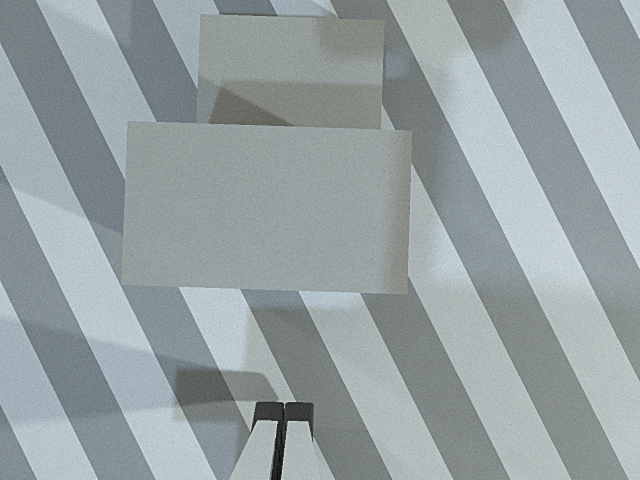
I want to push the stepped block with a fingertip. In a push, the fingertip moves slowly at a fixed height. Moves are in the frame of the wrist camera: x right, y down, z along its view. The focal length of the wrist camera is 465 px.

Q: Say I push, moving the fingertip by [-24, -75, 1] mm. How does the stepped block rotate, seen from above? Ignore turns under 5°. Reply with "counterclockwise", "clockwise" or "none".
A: clockwise
